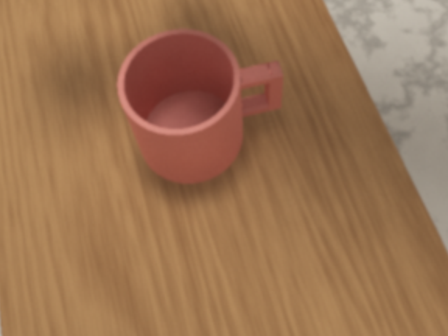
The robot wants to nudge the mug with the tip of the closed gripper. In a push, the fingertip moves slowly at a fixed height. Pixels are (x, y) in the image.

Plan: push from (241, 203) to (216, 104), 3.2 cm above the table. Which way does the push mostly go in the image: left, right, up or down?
up

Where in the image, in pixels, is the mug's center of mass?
(195, 110)

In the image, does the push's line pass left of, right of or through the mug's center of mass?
Right of it

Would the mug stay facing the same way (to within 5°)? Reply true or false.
false
